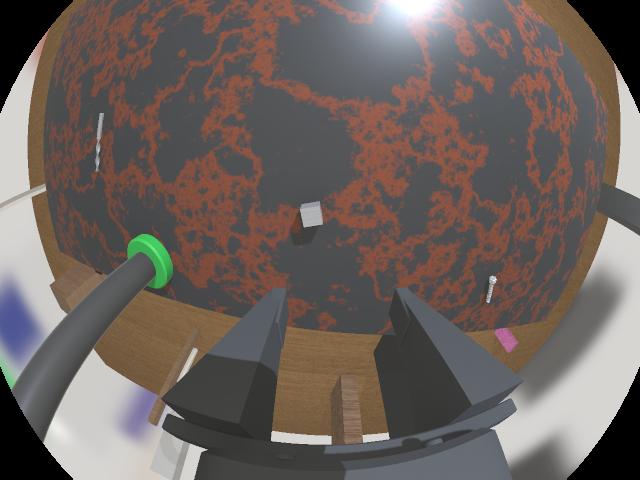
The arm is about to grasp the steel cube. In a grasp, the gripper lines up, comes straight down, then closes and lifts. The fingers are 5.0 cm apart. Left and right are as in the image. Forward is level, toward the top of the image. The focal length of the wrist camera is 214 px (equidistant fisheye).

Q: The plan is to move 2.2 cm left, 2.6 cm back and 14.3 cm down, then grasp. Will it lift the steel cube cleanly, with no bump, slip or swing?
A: No
